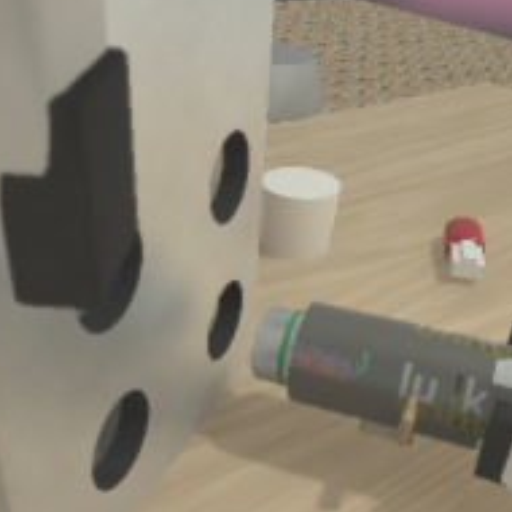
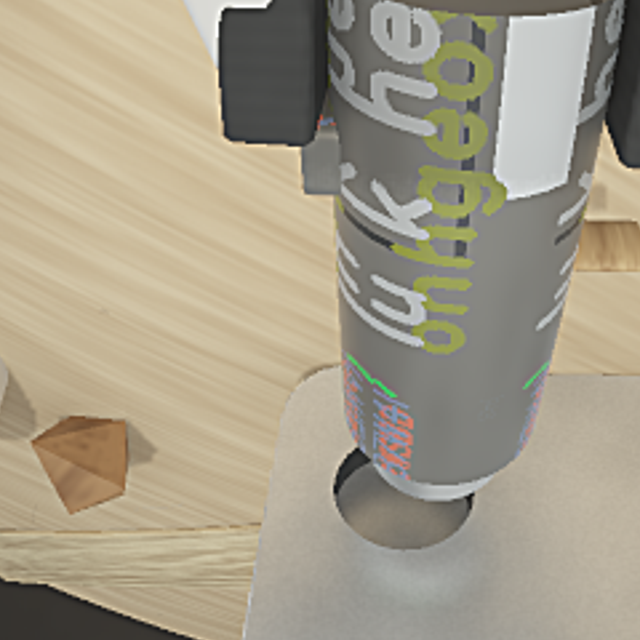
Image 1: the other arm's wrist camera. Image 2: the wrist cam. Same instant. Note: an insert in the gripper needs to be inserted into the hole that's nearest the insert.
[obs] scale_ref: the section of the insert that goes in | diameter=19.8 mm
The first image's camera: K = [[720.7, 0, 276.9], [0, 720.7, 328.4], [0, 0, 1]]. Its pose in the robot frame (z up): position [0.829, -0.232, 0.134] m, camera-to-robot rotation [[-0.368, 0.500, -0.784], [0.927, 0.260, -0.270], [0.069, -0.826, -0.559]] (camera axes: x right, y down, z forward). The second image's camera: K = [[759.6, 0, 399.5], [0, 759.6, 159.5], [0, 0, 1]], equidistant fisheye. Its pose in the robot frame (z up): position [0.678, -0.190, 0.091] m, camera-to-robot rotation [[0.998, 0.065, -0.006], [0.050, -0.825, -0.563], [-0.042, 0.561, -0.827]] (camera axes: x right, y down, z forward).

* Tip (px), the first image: (264, 341)
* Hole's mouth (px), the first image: (225, 320)
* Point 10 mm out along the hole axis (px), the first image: (259, 330)
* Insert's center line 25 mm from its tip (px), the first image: (357, 364)
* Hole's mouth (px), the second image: (404, 488)
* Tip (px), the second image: (436, 446)
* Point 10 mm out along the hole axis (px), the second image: (407, 455)
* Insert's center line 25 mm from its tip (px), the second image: (447, 336)
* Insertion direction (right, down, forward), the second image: [-0.05, 0.83, 0.56]
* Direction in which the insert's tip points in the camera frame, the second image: [-0.02, 0.81, 0.58]
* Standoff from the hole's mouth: 12.9 mm
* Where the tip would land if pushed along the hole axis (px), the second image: (429, 489)
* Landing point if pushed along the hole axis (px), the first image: (219, 328)

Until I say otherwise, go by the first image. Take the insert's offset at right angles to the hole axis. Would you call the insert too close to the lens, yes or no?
Yes

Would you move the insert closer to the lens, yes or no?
No

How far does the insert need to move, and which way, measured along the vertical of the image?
2.4 mm toward the top

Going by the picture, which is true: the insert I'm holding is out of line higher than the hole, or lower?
lower

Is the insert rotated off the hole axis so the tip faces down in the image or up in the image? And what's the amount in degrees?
2° down

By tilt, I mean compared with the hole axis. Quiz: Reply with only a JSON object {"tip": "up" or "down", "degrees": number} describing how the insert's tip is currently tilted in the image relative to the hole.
{"tip": "down", "degrees": 2}
